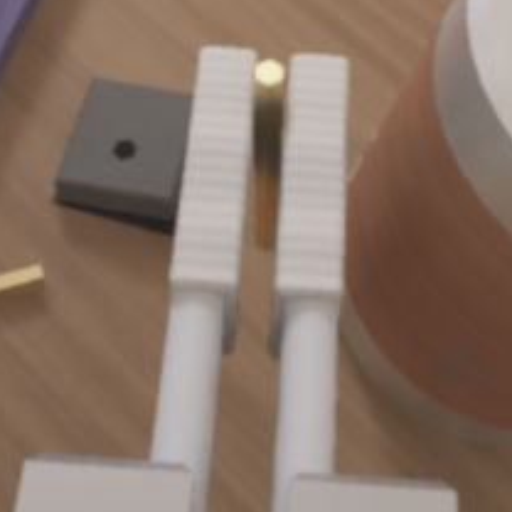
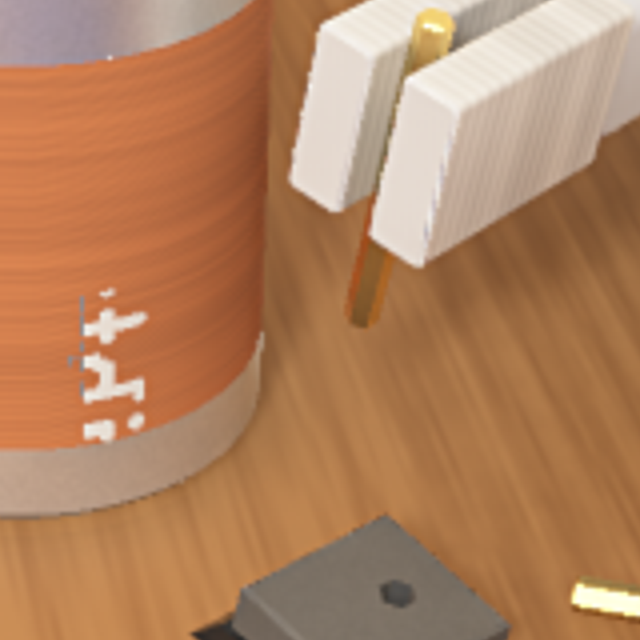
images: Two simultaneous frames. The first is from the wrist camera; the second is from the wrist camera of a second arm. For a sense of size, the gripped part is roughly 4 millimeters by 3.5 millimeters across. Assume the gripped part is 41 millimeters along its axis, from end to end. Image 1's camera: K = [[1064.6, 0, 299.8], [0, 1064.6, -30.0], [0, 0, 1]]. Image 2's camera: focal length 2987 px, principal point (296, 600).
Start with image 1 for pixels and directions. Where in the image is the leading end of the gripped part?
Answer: (267, 240)
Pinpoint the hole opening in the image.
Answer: (124, 149)
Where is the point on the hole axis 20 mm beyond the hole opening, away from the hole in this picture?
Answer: (114, 79)
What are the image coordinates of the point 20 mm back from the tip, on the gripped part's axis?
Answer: (267, 167)
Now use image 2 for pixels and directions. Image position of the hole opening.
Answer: (397, 593)
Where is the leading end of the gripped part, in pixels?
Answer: (360, 318)
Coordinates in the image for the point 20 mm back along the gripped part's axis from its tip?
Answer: (395, 177)
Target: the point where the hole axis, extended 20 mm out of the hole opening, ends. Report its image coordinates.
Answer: (436, 456)
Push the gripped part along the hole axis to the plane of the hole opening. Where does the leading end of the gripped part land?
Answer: (343, 389)
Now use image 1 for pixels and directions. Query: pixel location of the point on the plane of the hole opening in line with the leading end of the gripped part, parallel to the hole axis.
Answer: (265, 272)
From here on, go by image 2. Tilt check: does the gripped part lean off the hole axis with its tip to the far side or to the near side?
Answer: far side
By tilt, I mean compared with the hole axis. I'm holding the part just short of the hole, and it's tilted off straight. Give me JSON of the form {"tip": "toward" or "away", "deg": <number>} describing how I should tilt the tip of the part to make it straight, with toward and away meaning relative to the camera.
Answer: {"tip": "toward", "deg": 2}
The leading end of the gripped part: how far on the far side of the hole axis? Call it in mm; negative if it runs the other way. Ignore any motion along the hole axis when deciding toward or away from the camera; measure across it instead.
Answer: +29.5
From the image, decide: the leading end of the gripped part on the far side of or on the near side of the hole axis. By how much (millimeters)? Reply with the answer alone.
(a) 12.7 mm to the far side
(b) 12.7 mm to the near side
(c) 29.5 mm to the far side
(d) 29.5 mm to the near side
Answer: c
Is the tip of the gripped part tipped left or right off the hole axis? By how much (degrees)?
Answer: 0 degrees
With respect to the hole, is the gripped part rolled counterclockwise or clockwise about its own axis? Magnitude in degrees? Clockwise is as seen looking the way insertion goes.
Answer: Hard to tell from this view: probably between 3 degrees counterclockwise and 31 degrees counterclockwise. A closer look or another angle would help.
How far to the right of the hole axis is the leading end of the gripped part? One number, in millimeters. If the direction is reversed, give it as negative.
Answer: -11.3
